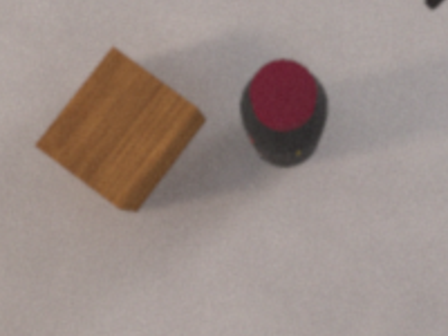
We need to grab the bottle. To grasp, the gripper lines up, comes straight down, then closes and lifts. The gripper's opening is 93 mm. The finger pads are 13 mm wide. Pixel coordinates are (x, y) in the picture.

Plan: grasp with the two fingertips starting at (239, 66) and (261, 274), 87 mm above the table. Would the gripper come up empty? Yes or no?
Yes
